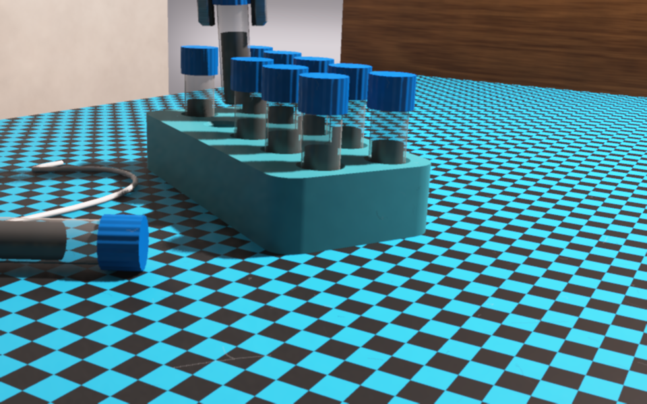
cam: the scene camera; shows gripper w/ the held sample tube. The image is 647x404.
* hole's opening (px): (223, 124)
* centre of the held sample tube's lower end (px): (237, 101)
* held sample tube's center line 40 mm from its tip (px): (233, 18)
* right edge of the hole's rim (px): (240, 124)
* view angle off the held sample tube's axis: 78.2 degrees
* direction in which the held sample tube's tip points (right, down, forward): [0.01, 0.94, 0.33]
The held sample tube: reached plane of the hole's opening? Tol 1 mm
no
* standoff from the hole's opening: 9 mm
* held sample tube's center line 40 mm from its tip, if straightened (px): (238, 17)
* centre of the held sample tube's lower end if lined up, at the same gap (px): (223, 106)
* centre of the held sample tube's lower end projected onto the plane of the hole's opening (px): (237, 119)
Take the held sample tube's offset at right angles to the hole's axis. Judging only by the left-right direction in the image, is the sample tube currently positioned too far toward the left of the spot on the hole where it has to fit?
No
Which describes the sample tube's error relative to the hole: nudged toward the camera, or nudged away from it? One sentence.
It's nudged away from the camera.
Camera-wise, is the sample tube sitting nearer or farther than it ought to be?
farther
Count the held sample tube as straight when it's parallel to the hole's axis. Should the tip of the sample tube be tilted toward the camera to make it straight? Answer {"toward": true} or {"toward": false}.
{"toward": true}
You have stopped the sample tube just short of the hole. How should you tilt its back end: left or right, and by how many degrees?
Right, 3.5°
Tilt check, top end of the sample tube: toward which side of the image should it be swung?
Right
